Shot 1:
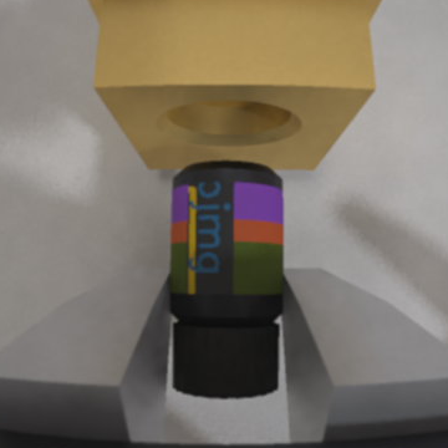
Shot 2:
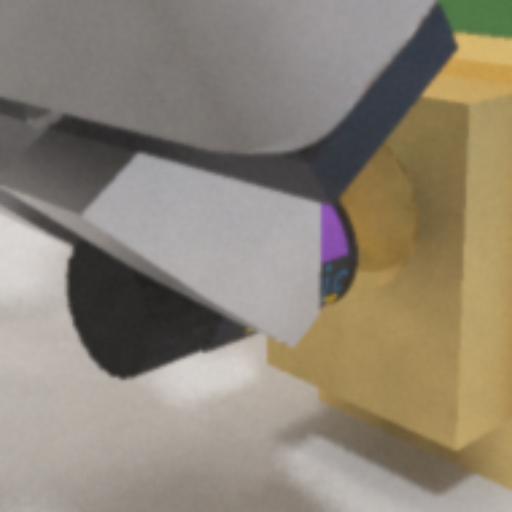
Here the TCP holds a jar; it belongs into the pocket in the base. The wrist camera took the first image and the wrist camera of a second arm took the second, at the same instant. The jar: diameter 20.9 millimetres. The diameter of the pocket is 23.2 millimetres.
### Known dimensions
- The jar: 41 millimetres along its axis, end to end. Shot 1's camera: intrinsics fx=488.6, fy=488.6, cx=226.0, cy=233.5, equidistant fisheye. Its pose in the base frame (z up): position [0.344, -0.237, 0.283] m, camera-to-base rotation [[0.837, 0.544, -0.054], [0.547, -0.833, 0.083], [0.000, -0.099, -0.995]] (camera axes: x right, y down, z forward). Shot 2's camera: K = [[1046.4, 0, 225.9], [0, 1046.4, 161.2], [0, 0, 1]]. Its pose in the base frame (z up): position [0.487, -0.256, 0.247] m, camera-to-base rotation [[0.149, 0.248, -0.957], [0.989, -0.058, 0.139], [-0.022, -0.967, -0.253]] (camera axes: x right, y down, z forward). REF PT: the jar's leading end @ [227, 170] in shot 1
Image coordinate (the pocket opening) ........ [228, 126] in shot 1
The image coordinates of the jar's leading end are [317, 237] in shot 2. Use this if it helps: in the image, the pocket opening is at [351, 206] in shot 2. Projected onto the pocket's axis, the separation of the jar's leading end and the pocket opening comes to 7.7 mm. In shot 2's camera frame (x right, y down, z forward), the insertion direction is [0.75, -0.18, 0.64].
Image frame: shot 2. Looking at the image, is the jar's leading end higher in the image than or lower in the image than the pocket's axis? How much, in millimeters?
Lower, 3.1 mm

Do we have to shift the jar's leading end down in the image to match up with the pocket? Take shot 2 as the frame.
No

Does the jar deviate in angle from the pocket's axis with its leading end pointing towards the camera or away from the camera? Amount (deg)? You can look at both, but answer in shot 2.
0 degrees

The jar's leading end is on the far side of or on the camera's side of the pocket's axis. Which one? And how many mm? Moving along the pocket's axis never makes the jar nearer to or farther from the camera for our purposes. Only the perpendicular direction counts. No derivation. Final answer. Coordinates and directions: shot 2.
Far side, 1.7 mm

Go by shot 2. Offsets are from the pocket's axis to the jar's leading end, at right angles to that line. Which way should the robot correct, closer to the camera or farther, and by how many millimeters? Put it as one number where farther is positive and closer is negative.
-1.7 mm

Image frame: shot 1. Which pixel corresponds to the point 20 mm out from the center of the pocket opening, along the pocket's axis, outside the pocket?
[228, 233]

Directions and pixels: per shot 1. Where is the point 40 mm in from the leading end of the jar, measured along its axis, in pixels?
[225, 383]

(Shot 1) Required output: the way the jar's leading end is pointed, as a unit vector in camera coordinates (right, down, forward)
[0.01, -1.00, 0.09]

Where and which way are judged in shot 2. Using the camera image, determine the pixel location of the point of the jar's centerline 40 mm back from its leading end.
[109, 307]

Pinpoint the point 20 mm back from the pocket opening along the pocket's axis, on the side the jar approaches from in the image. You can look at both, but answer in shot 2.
[261, 234]

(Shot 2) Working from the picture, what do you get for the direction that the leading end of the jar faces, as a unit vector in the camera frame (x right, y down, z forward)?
[0.75, -0.19, 0.63]

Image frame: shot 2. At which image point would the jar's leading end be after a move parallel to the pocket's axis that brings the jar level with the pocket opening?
[350, 227]

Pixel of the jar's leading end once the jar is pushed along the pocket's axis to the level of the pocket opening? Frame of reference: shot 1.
[227, 132]
